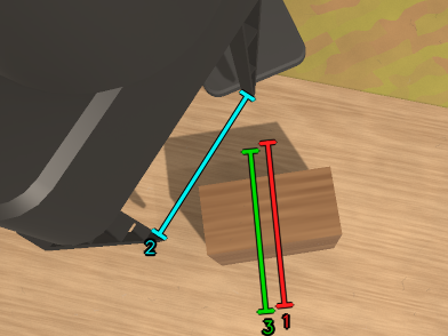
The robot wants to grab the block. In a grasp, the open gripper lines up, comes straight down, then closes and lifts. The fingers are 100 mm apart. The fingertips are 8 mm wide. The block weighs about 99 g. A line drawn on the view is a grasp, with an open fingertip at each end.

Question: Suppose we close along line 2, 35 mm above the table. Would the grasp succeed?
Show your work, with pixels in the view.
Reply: Open fingertips: [159, 234] and [247, 95]
Way in: clear.
Between the pads: nothing. They close 8 mm to the side of it.
Answer: No.
